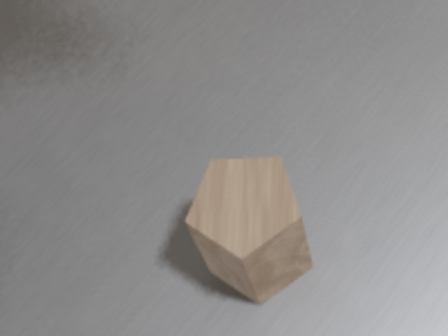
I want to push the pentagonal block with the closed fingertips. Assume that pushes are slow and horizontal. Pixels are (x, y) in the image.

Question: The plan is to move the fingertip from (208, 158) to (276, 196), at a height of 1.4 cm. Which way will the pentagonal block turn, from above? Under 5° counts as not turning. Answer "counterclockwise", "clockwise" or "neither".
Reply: clockwise
